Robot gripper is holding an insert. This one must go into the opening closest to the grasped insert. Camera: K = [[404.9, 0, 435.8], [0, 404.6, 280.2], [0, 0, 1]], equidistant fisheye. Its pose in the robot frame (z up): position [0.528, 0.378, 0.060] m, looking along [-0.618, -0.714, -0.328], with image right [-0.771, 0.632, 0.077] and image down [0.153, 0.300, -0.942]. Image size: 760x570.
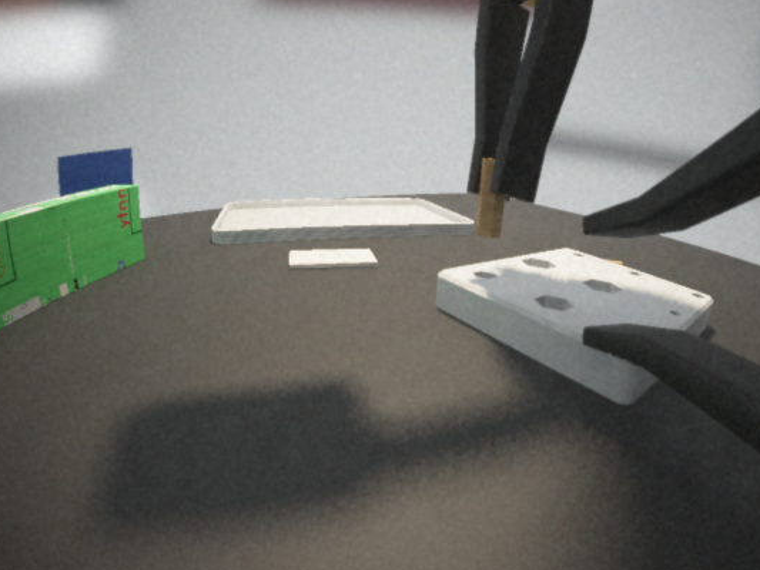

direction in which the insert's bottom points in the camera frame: [-0.08, 0.94, 0.33]
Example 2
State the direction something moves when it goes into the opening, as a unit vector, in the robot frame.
[0.00, 0.00, -1.00]
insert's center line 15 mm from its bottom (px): x=491, y=202
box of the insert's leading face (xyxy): [475, 232, 499, 238]
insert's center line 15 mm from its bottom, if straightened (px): x=491, y=202
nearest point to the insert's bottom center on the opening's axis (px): x=489, y=233
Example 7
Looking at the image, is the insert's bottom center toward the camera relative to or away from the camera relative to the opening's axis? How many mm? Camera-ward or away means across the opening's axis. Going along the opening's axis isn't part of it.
Hard to tell from this view: probably between 7 mm toward and 3 mm away. A closer look or another angle would help.
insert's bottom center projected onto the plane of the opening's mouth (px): x=482, y=276
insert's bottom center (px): x=487, y=235
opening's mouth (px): x=484, y=274
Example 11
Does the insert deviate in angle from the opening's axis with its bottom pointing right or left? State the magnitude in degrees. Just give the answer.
0 deg
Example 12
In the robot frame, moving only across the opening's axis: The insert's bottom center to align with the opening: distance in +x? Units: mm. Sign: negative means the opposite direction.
-3
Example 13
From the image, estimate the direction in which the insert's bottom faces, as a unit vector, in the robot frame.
[0.00, 0.00, -1.00]
